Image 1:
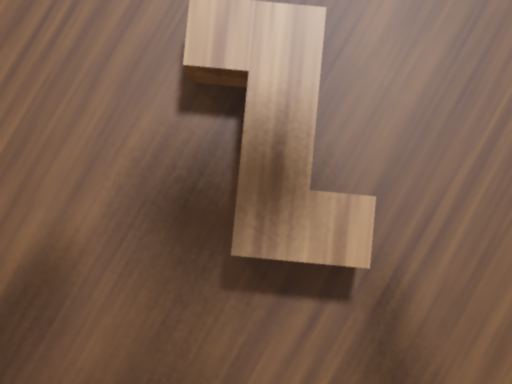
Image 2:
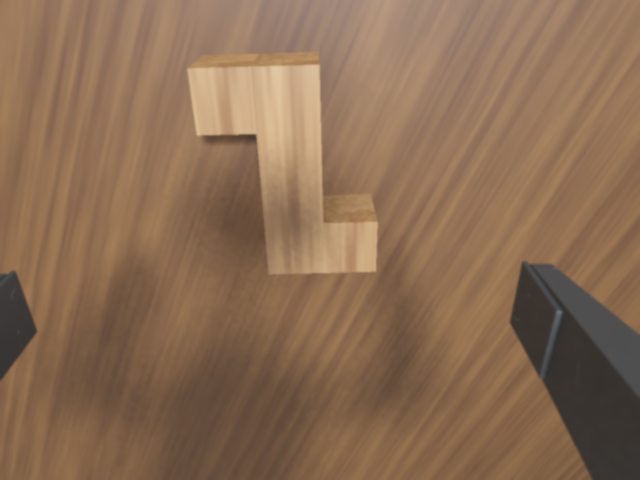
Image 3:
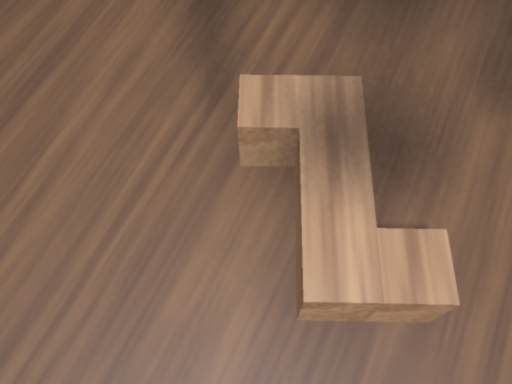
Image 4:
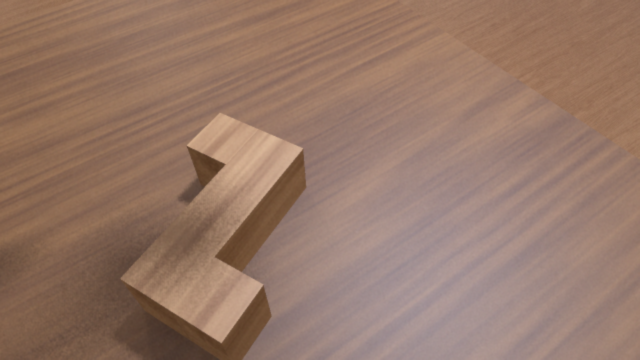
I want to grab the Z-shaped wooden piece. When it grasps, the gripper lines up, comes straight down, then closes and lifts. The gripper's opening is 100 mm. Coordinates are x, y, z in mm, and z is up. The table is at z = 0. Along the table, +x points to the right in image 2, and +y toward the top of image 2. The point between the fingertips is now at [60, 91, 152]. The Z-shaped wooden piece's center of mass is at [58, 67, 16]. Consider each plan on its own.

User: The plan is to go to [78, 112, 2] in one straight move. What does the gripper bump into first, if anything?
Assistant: The Z-shaped wooden piece

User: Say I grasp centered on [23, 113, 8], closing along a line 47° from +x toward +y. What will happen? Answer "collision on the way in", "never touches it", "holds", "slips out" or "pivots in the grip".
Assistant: slips out

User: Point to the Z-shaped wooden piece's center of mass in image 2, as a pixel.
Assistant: [292, 167]
